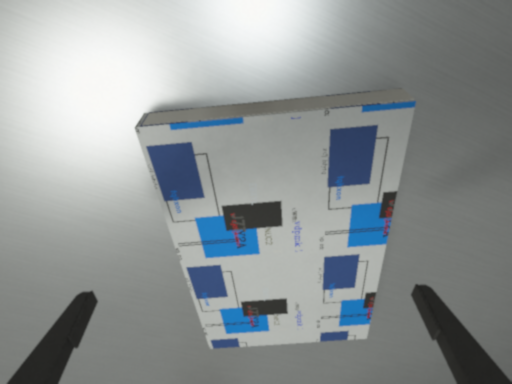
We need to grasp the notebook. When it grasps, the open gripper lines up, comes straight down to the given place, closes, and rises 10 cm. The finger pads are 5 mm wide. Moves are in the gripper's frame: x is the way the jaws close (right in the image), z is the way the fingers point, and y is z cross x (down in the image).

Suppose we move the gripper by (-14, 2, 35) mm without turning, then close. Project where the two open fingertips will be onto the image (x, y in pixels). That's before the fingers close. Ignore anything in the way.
(95, 225) and (341, 220)

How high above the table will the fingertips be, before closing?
2 mm

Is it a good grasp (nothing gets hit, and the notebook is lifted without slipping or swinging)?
No

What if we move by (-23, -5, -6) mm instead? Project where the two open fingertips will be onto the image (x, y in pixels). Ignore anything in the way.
(1, 304) and (345, 296)
